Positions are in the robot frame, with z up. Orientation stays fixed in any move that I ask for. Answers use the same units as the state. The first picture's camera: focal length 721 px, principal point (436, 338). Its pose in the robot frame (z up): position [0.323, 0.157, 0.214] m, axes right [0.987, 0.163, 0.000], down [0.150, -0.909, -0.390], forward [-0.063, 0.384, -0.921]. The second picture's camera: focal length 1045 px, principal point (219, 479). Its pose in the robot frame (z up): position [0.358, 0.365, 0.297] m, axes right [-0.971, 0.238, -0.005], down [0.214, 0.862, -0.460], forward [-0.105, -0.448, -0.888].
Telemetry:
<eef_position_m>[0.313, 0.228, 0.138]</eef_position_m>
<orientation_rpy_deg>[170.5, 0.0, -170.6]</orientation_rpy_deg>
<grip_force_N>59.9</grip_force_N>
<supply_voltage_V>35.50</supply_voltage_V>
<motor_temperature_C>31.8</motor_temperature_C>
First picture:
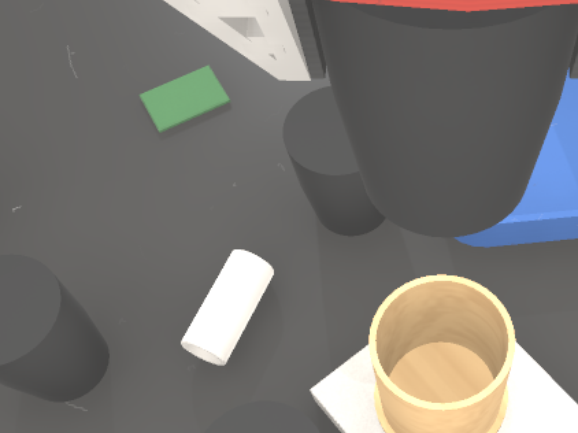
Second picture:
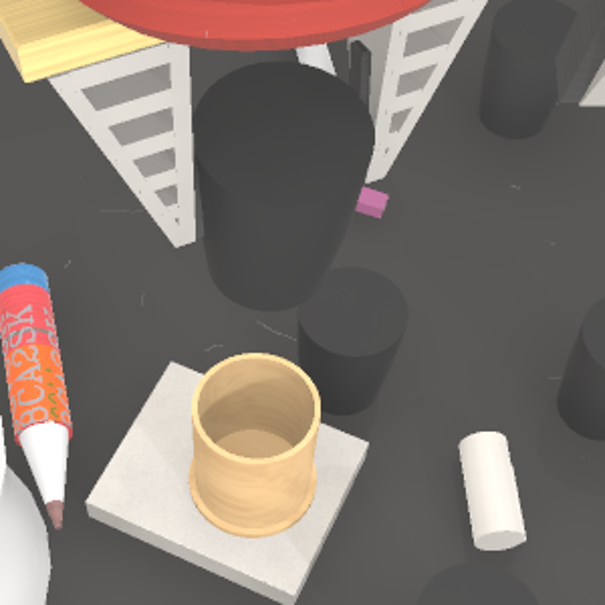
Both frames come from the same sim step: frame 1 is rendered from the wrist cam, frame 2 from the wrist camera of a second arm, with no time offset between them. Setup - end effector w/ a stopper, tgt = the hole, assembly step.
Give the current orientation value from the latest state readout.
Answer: [170.5, 0.0, -170.6]

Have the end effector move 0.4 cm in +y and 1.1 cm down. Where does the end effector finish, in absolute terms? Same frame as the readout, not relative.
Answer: [0.313, 0.232, 0.127]

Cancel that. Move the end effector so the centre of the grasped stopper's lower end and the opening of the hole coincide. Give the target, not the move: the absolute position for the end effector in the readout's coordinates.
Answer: [0.313, 0.226, 0.074]
